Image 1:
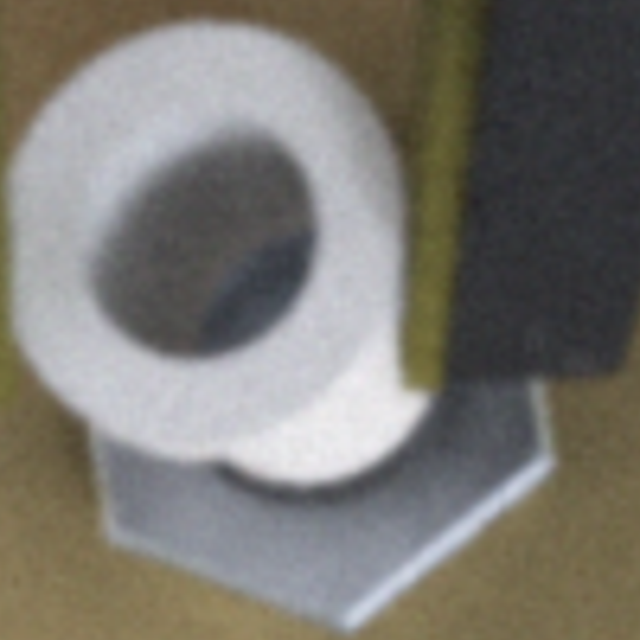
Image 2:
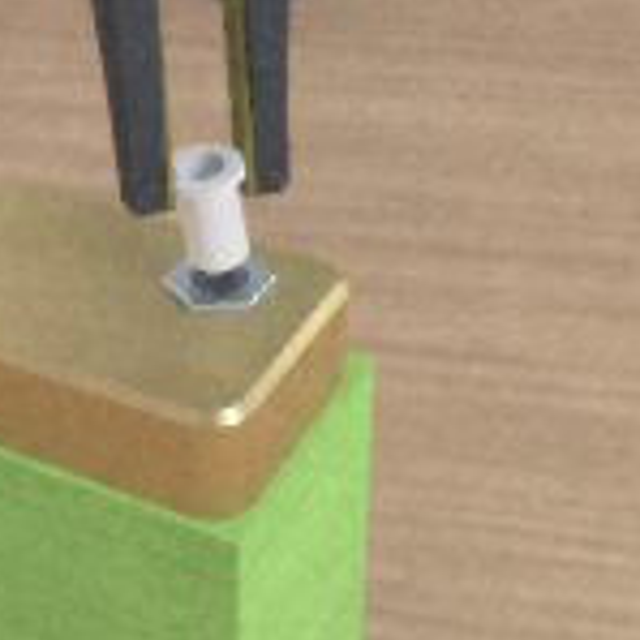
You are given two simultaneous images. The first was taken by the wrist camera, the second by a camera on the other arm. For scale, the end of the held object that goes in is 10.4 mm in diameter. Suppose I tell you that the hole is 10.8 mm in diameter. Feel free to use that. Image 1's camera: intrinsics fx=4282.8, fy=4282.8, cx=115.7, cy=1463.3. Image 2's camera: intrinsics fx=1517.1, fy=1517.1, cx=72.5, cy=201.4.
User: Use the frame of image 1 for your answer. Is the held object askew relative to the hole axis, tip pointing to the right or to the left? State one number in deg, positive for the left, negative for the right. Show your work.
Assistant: Tip at (306, 342)
10 mm back along its center line: (250, 287)
If it were straight, that would be at (293, 288)
The difference has a component of 42.8 px to the left
At about 28.33 px/mm, that's 42.8 / 28.33 = 1.5 mm
Its tail end leans asin(1.5 / 10) = 9° that way, so its tip points to the right
So: -9
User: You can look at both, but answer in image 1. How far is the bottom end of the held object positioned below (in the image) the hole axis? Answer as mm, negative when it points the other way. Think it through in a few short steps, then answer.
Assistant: Tip at (306, 342), hole at (309, 368)
Gap along the axis ≈ 4.5 mm
Pushed straight in, it lands at (312, 364)
Its miss has a component of 3.1 px toward the top of the picture
Scale that way ≈ 26.29 px/mm
Offset = 3.1 / 26.29 = 0.1 mm
So: -0.1
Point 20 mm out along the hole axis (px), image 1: (281, 259)
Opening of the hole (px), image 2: (218, 276)
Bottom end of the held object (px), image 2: (218, 253)
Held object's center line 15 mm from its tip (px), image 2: (204, 182)
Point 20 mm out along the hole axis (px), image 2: (217, 176)
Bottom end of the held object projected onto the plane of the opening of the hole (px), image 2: (219, 275)
